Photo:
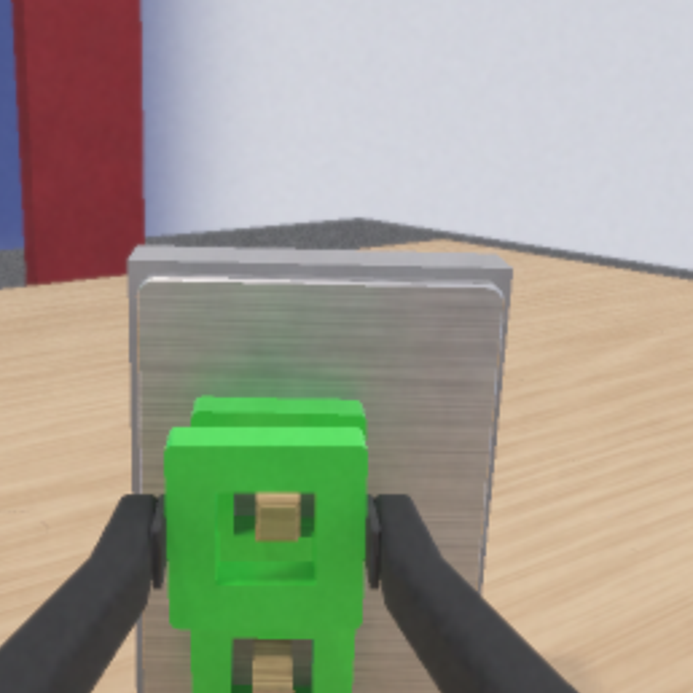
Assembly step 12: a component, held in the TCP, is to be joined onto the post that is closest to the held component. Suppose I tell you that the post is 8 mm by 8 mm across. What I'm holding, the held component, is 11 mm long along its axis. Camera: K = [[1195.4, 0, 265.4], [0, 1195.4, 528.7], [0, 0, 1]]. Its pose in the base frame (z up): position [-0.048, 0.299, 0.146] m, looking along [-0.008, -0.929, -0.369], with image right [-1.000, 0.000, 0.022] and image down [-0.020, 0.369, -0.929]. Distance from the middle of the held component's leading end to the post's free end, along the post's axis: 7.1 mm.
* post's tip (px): (277, 523)
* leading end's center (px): (265, 517)
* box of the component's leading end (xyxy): [168, 426, 363, 602]
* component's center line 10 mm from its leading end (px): (265, 538)
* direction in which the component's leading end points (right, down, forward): [0.00, -0.37, 0.93]
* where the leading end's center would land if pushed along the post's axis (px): (265, 503)

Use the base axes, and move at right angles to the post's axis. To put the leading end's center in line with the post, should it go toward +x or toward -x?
-x

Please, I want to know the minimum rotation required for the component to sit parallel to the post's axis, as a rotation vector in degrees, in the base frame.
[0, 0, 0]

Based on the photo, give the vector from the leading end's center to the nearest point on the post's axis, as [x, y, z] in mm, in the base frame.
[-2.2, 0.0, -3.8]

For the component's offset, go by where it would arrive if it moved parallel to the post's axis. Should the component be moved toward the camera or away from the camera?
away from the camera

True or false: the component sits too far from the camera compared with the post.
False

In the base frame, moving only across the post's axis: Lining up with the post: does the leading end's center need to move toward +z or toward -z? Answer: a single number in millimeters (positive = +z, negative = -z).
-3.8

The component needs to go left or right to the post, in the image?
Right

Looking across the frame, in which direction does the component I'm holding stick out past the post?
To the left.

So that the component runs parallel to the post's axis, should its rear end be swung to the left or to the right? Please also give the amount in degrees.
0°

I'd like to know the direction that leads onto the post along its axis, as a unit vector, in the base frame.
[0.00, -1.00, 0.00]
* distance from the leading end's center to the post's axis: 4.5 mm
